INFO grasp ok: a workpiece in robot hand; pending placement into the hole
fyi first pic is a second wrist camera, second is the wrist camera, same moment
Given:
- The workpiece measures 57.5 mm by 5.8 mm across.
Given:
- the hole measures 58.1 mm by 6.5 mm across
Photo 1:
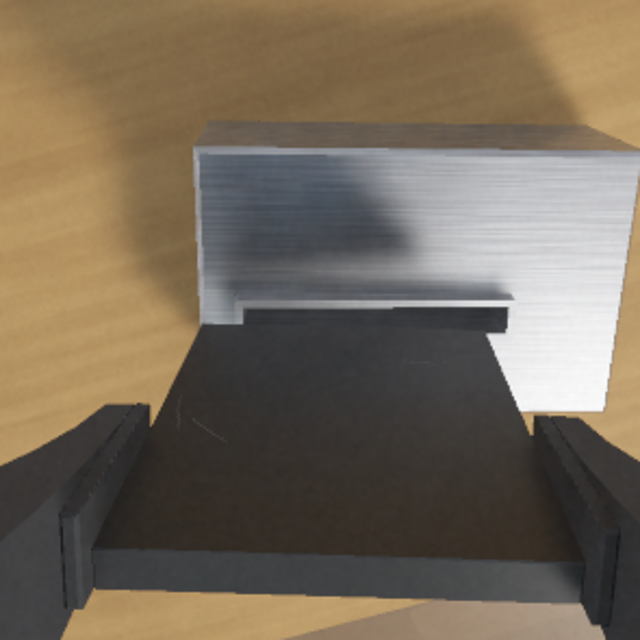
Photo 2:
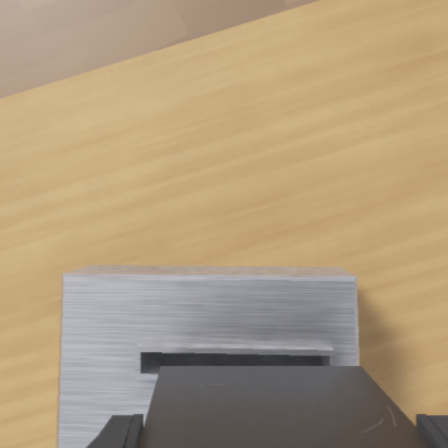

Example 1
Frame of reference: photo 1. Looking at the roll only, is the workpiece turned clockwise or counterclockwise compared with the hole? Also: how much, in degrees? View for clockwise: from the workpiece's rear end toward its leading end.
0°
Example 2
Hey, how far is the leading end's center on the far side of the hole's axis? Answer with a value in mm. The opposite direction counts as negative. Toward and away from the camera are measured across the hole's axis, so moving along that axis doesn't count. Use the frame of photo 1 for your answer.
-2.2
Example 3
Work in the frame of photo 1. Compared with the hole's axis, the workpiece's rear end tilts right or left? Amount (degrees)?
4° left
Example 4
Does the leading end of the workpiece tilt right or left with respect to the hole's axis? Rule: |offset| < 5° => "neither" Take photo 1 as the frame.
neither
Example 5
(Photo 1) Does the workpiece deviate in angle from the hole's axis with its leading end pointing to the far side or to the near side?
Far side
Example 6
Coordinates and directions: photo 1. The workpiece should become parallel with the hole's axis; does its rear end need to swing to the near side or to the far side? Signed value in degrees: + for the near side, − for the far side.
-3
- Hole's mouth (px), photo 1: [376, 321]
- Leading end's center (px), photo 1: [343, 340]
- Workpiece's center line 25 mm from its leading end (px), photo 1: [341, 396]
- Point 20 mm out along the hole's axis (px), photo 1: [387, 362]
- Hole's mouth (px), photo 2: [233, 364]
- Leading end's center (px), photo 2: [260, 376]
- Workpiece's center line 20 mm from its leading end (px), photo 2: [268, 401]
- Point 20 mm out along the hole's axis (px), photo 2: [231, 383]
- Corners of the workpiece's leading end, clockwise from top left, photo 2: [160, 365], [360, 365], [361, 387], [160, 387]
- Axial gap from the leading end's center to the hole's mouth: 10.6 mm
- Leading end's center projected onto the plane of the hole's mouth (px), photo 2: [260, 366]
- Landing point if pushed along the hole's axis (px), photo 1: [339, 319]
